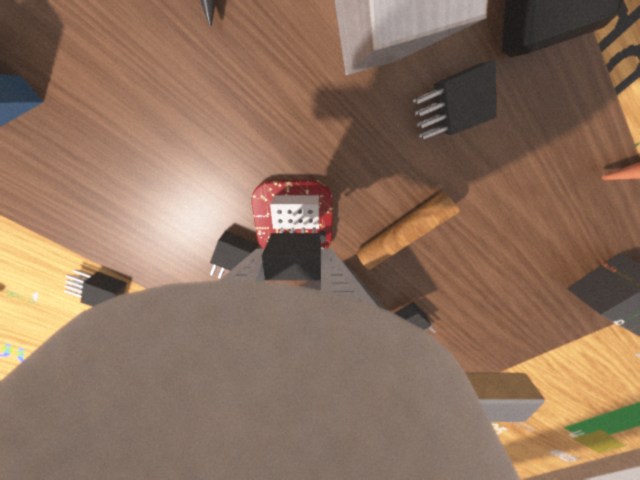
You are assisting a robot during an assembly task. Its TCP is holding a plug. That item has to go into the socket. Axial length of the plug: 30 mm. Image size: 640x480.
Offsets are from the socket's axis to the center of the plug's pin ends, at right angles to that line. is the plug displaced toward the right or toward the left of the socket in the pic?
toward the right
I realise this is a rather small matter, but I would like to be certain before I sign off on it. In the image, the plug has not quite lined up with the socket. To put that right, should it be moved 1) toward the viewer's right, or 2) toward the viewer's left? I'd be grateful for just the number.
2
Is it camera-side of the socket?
No.
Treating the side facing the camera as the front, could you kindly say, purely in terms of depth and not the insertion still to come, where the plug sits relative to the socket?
Behind it
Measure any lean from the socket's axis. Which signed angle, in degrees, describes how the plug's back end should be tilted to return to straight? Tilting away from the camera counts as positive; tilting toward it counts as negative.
+4°
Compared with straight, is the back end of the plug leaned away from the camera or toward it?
Toward the camera
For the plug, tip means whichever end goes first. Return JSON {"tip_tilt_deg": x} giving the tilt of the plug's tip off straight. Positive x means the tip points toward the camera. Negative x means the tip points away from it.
{"tip_tilt_deg": -4}
